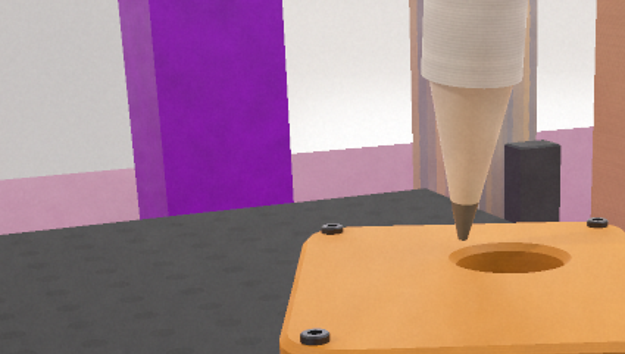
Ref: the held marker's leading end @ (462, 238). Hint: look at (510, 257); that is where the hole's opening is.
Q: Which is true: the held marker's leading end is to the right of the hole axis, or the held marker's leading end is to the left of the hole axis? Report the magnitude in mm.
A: left, 8.6 mm
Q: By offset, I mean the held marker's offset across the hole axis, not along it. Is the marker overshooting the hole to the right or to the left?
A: left
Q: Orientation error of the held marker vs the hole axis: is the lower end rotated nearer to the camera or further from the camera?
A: further
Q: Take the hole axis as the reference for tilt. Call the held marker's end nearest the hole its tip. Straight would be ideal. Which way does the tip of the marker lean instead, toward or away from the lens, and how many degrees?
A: Away from the lens, 7°
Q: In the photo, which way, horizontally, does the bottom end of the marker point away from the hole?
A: Left
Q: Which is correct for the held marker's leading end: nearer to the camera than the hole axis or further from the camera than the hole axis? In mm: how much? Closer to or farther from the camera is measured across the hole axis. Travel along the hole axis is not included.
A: further, 8.4 mm
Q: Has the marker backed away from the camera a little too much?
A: Yes
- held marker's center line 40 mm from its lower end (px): (474, 18)
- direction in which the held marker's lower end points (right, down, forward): [-0.05, 0.89, 0.45]
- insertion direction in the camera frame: [0.01, 0.94, 0.33]
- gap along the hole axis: 1.3 mm
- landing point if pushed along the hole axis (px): (462, 245)
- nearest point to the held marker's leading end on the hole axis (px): (510, 249)
